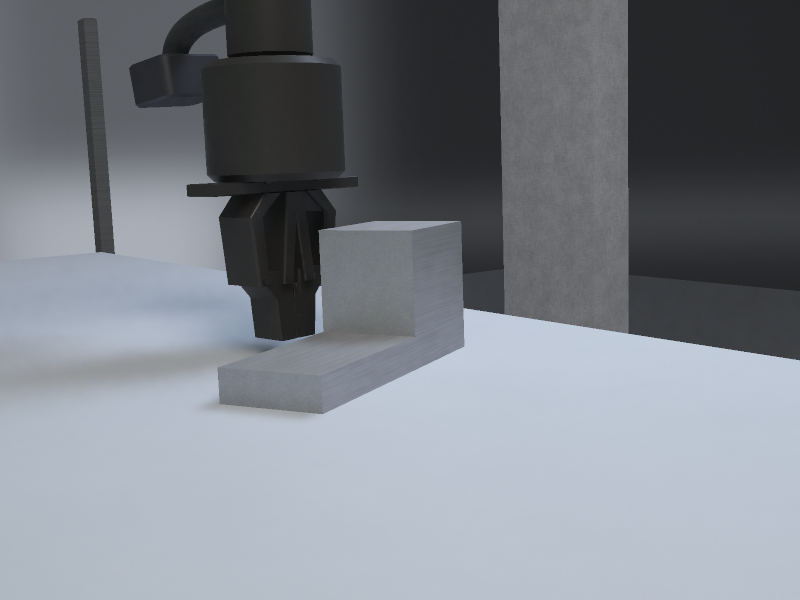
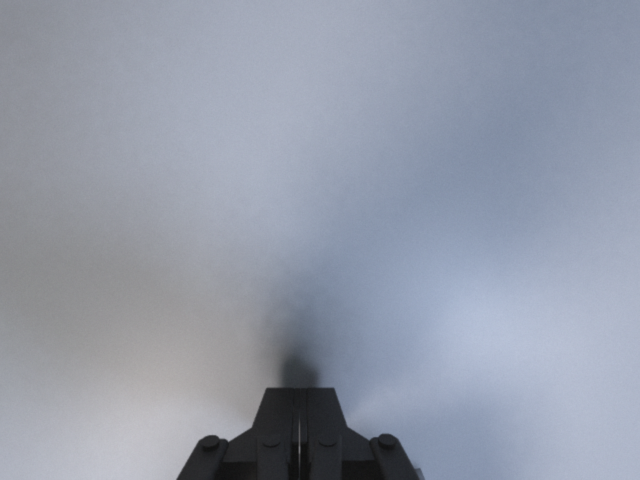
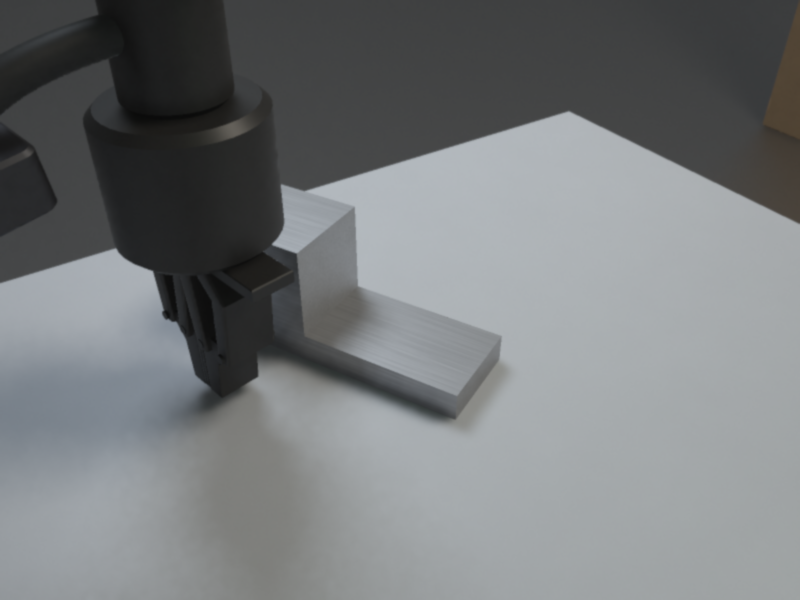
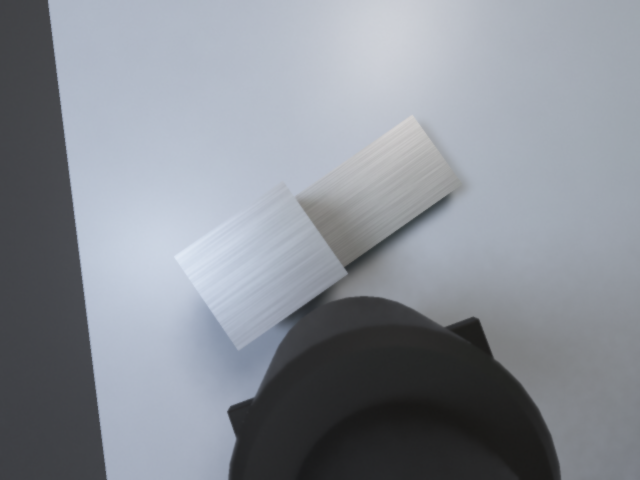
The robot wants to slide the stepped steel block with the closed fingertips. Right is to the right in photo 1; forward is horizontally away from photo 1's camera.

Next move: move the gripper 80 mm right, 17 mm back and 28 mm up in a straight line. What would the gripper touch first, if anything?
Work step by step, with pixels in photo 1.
Path of the gripper's tip: [285, 335] to [437, 280]
Height above the table: 8 mm to 36 mm
After 18 mm, a finger hits the stepped steel block at [365, 258].
Answer: The stepped steel block
